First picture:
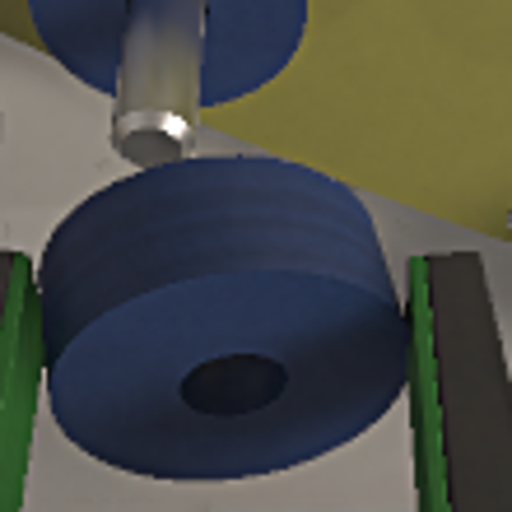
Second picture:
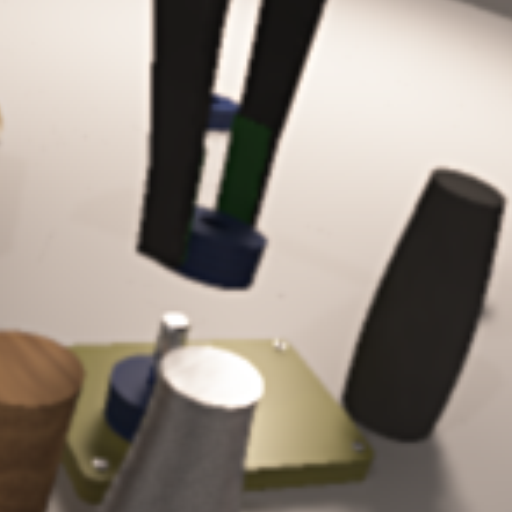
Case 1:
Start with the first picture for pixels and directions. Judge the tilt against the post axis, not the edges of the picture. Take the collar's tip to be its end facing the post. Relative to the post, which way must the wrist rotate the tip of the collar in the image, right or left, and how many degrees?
Right, 11 degrees
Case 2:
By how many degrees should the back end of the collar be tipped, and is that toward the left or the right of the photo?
11°, toward the left.
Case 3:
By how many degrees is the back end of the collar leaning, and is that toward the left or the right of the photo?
11°, toward the right.
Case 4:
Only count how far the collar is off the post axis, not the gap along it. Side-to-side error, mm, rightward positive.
6.1 mm
